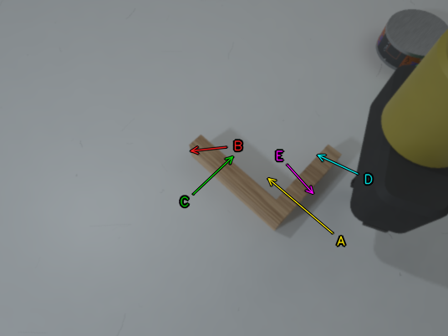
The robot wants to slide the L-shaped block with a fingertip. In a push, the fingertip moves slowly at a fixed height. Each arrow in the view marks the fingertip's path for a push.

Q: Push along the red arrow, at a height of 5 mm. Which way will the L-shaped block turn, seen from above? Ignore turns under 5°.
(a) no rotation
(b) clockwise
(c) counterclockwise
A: c
